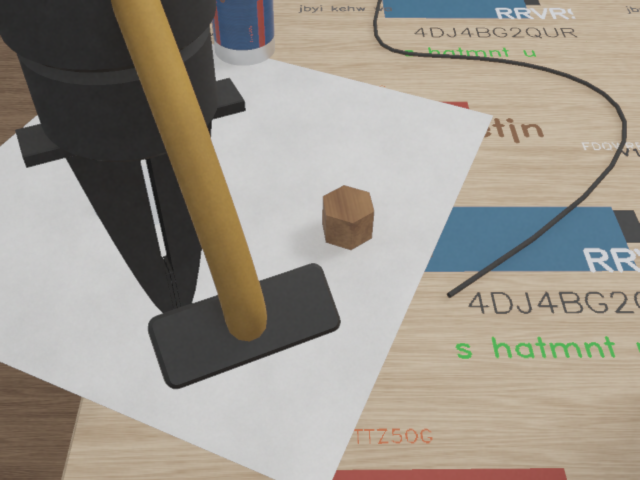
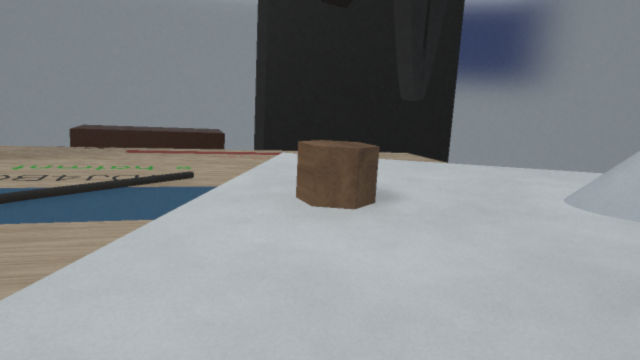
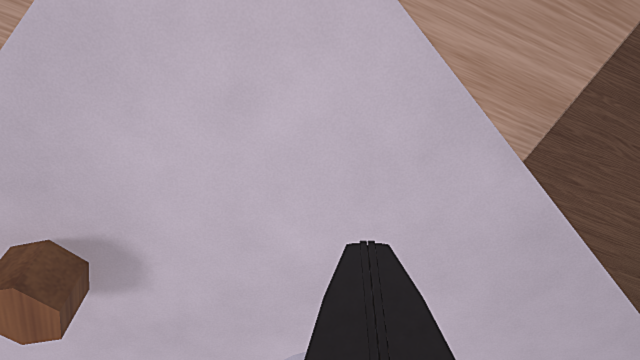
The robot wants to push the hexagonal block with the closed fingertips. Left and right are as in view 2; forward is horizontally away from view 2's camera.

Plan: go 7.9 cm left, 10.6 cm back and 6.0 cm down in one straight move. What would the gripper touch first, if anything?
The table
